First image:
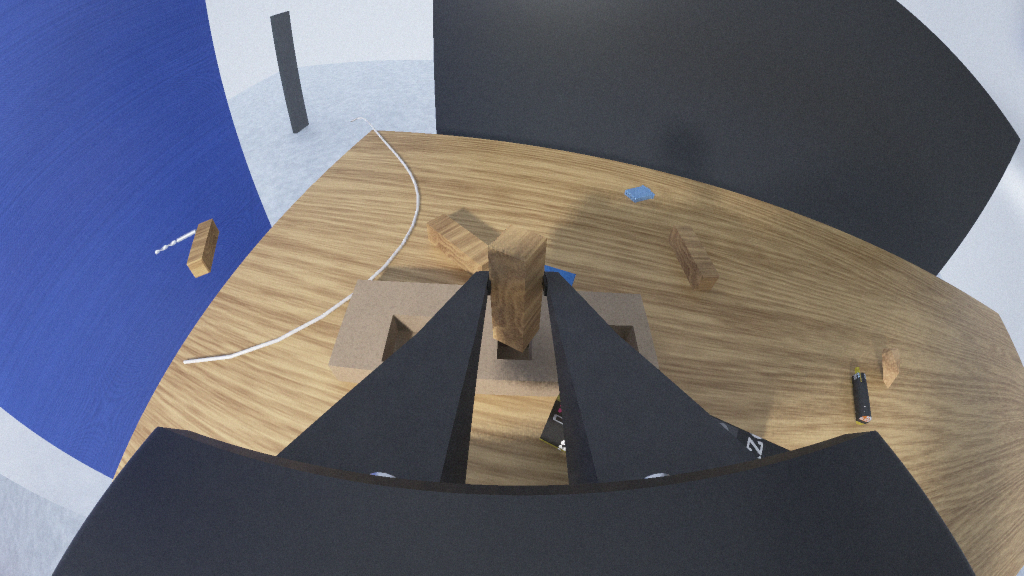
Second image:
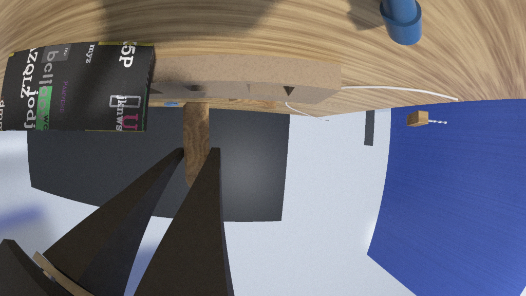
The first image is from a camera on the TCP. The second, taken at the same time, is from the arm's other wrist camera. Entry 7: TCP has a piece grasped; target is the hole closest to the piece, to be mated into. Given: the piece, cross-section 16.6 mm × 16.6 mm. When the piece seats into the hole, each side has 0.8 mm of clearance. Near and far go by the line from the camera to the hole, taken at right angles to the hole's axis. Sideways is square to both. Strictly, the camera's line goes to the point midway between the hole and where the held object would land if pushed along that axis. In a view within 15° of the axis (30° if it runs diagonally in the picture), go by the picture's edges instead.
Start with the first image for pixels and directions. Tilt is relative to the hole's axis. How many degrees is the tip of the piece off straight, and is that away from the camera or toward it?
2°, toward the camera
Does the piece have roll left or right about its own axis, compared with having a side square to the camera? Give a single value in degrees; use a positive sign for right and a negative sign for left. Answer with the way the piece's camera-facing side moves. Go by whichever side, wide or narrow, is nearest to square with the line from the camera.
-30
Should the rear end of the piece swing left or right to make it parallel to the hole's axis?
Right
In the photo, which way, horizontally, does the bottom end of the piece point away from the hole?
Right
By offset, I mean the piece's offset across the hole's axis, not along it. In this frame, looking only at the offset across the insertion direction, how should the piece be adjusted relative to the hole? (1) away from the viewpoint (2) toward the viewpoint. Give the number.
1
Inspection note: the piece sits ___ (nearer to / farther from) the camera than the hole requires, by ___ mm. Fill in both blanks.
Nearer to, 1.7 mm
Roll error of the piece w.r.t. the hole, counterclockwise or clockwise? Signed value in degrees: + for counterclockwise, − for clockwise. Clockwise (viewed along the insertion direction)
-31
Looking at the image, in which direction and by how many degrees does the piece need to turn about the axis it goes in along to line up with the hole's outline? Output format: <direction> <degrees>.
counterclockwise 31
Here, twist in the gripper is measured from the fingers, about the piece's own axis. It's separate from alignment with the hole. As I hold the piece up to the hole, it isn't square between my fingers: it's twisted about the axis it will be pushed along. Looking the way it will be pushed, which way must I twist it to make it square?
Counterclockwise
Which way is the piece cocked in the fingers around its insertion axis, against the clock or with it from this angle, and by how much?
With the clock, 31°
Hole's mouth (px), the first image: (514, 344)
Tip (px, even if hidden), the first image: (516, 335)
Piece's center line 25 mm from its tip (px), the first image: (516, 301)
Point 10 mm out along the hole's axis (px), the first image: (516, 334)
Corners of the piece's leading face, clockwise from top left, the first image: (511, 319), (536, 331), (521, 351), (496, 338)
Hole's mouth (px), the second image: (197, 88)
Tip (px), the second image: (195, 103)
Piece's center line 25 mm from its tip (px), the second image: (195, 137)
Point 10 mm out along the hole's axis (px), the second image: (196, 101)
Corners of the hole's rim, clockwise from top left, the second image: (181, 85), (205, 85), (212, 90), (190, 91)
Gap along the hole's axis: 11.7 mm
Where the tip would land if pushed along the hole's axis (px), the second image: (196, 87)
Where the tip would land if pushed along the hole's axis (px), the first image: (514, 347)
